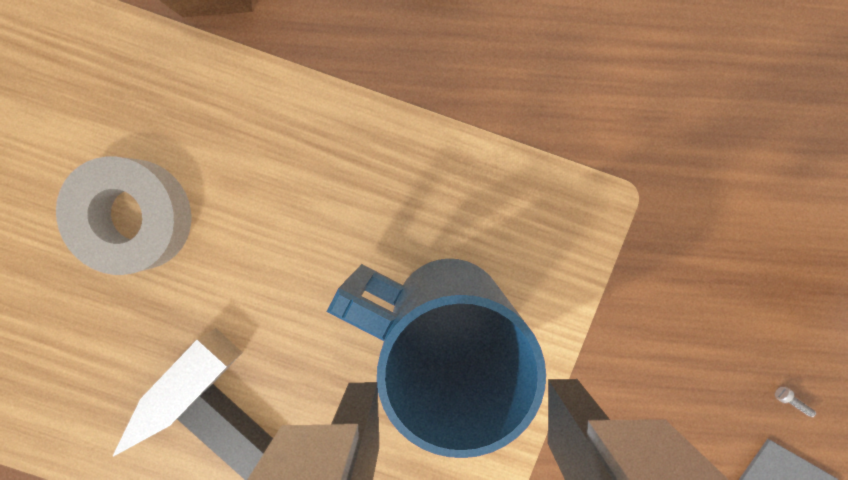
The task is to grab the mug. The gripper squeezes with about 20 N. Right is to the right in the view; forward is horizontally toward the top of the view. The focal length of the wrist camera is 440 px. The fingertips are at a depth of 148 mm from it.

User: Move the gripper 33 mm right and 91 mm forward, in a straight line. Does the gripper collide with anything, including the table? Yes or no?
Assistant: No

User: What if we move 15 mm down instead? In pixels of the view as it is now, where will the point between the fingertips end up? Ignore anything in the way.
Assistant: (459, 392)

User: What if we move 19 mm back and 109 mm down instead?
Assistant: (448, 352)

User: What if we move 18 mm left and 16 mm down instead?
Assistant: (412, 391)

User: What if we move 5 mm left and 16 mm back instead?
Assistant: (446, 458)
